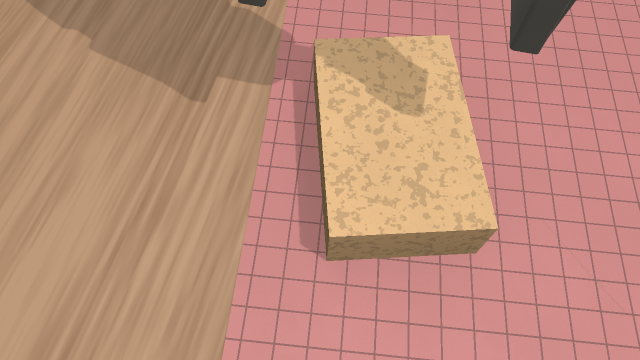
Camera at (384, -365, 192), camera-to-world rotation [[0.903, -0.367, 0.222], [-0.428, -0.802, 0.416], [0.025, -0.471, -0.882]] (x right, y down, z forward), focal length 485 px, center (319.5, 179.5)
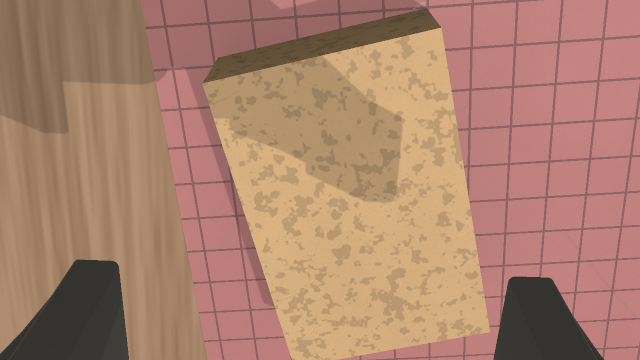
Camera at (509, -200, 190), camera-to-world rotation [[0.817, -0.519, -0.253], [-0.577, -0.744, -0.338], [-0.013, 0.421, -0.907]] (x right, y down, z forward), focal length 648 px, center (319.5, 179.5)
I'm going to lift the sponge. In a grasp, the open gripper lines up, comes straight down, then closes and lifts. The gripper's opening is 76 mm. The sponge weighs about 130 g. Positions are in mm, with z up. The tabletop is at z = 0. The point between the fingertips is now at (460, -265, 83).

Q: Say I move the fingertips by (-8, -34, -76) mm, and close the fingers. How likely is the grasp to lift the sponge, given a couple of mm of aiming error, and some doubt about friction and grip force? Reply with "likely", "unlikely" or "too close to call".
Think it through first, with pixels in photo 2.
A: Open fingertips: (241, 255) and (471, 264)
Their height above the table: 7 mm
Way in: a finger hits the sponge at (485, 301).
Answer: unlikely

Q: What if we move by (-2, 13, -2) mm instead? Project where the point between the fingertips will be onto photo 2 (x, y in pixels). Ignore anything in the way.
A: (266, 272)

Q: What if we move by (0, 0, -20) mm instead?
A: (314, 265)
